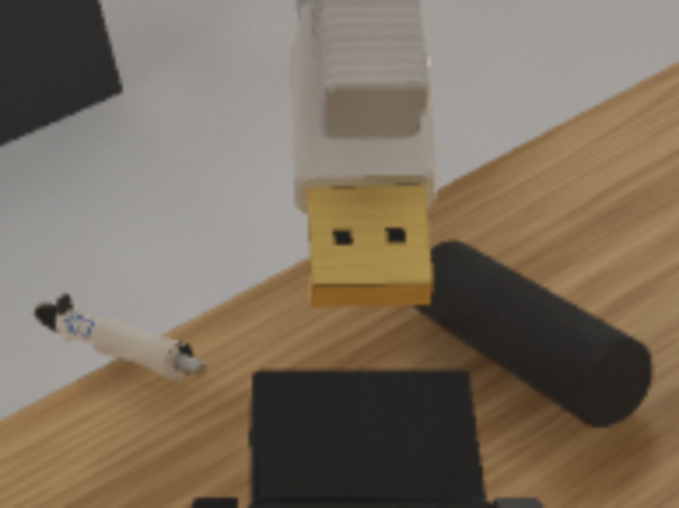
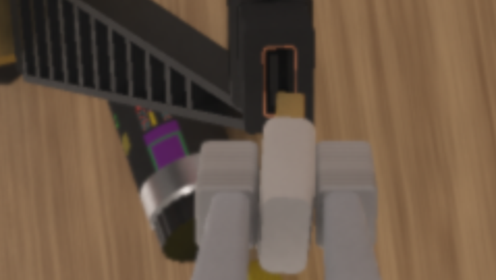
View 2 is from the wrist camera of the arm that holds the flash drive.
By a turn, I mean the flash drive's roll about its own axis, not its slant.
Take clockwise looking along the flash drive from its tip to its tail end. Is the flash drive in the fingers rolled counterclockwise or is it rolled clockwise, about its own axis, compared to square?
counterclockwise
